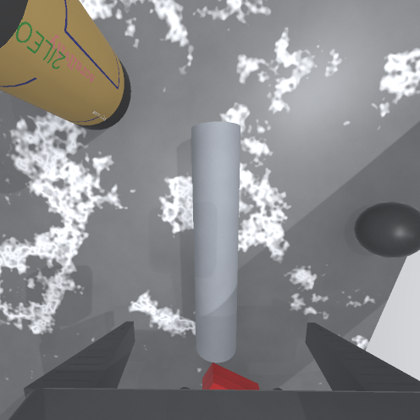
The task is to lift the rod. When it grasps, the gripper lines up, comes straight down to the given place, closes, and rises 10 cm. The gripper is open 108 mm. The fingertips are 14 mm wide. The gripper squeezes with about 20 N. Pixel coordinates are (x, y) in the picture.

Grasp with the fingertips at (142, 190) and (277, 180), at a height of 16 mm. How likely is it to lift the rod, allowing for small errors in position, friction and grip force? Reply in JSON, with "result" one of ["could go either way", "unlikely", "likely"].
{"result": "likely"}
